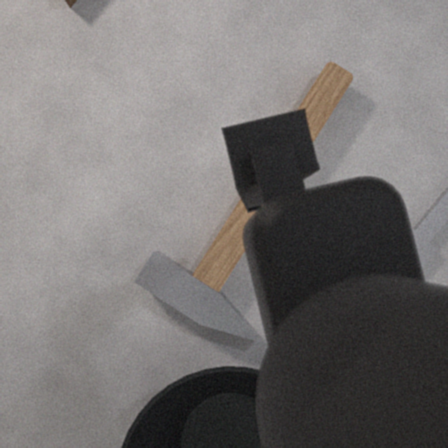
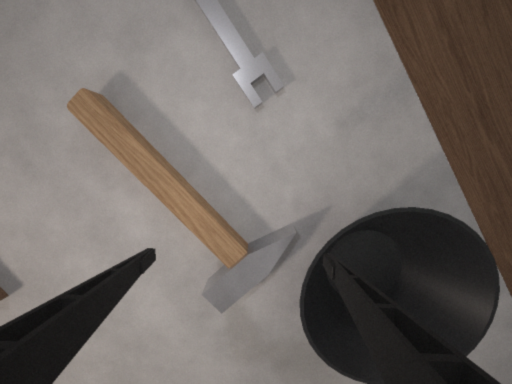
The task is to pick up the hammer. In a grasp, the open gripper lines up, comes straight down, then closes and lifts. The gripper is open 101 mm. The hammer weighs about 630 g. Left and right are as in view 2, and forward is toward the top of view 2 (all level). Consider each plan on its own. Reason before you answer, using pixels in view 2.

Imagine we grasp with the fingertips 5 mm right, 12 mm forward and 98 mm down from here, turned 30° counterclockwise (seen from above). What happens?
Open fingertips: [208, 224] and [296, 179]
Their height above the table: 6 mm
Way in: a finger hits the hammer at [203, 226].
Answer: A finger hits the hammer on the way in.

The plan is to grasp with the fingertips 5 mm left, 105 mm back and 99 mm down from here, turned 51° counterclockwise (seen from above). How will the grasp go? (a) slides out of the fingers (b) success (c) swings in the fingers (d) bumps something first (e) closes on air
Open fingertips: [215, 334] and [273, 272]
Their height above the table: 4 mm
Way in: clear.
Between the pads: nothing. They close 9 mm to the side of it.
Answer: e
